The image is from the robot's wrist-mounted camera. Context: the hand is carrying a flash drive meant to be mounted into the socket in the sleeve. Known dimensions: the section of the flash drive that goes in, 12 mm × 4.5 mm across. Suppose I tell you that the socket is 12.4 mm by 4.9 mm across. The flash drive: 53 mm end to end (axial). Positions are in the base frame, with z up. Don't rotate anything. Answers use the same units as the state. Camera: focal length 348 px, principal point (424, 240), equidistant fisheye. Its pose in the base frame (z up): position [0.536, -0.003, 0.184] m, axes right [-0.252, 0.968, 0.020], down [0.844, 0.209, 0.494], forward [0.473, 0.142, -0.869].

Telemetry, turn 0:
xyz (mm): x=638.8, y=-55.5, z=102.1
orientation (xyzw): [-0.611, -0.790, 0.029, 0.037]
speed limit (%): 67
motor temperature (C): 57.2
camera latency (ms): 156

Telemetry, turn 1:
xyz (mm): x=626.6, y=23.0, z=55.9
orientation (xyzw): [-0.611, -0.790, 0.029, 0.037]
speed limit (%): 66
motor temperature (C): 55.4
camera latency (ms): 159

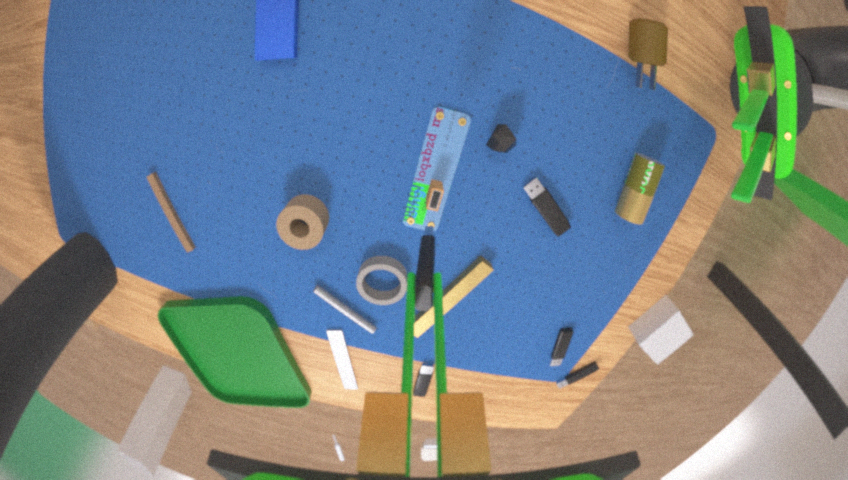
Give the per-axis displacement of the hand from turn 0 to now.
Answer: x=-12.2, y=78.5, z=-46.2
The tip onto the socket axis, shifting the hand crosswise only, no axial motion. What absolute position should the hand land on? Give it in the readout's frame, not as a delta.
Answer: x=623.3, y=27.6, z=55.9
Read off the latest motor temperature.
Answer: 55.4 C
